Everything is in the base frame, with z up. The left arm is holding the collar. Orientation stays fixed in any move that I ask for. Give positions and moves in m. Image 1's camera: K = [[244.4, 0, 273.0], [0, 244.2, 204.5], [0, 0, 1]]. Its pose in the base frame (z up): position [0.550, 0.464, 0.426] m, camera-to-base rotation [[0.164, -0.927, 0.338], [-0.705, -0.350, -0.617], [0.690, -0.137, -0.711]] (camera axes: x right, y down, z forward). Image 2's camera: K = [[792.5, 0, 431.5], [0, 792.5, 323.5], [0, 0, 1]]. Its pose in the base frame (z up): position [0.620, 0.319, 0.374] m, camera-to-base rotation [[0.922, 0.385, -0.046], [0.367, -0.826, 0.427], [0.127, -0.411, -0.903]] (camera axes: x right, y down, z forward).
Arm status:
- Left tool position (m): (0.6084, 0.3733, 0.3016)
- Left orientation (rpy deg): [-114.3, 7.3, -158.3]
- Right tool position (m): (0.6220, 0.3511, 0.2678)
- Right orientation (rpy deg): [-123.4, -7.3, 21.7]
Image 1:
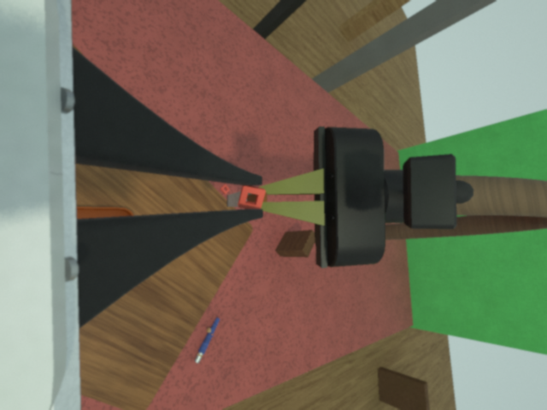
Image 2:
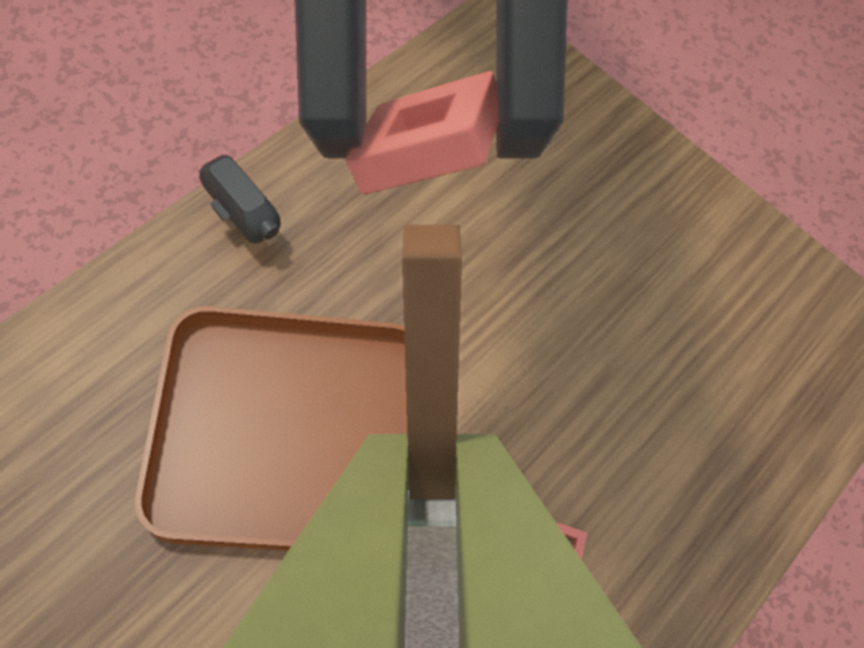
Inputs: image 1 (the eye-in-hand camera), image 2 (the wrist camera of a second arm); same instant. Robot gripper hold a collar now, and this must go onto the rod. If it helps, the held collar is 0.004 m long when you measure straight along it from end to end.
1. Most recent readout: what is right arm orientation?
[-123.4, -7.3, 21.7]
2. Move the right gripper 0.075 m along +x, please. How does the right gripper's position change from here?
(0.0750, 0.0000, 0.0000)
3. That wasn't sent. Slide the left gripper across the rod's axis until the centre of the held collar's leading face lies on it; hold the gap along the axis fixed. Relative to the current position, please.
(0.0025, -0.0087, 0.0043)
